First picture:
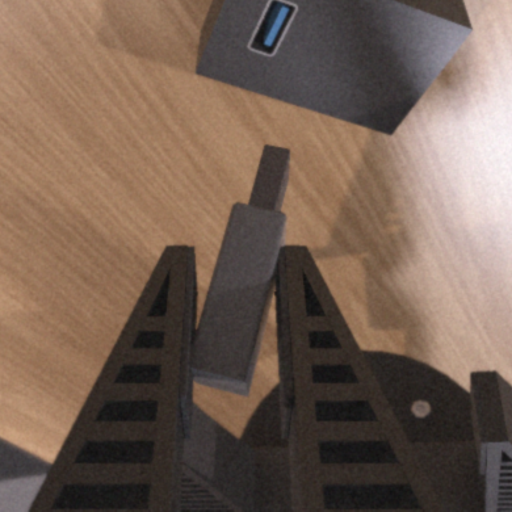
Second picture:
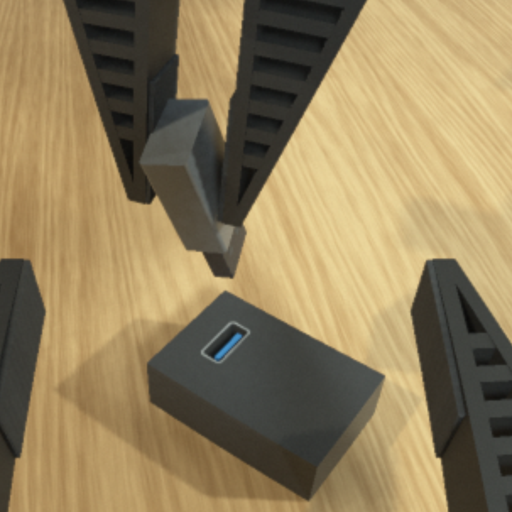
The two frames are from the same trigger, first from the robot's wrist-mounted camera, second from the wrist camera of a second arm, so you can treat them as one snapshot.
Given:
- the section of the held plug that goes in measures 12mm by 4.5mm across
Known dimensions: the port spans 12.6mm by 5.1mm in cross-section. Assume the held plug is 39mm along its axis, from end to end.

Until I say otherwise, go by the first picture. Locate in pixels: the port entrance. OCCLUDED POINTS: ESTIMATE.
[272, 27]
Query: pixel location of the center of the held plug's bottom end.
[277, 162]
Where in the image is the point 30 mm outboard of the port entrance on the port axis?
[270, 129]
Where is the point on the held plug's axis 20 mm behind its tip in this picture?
[249, 268]
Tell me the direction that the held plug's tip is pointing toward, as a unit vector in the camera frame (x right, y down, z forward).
[0.25, -0.88, 0.39]
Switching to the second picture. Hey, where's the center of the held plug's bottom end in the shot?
[230, 254]
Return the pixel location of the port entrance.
[225, 342]
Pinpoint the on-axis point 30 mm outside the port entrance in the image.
[229, 253]
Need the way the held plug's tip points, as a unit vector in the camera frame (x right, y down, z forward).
[0.25, 0.60, 0.76]
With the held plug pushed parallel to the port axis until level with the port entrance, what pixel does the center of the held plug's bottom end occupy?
[226, 356]
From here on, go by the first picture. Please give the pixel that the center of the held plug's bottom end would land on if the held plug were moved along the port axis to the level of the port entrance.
[277, 45]
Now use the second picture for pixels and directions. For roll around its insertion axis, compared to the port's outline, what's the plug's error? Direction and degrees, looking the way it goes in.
Counterclockwise 20°
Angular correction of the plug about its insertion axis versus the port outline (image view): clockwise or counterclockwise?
clockwise
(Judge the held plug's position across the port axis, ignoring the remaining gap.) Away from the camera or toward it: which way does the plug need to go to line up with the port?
away
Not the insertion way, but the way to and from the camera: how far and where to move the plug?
4.5 mm farther from the camera
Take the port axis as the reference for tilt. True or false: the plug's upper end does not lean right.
true
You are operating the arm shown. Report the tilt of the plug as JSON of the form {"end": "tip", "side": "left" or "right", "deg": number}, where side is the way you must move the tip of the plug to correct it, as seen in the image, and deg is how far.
{"end": "tip", "side": "left", "deg": 16}
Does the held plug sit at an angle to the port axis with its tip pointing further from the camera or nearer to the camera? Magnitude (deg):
13 degrees further
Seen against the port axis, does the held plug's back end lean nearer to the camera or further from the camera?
Nearer
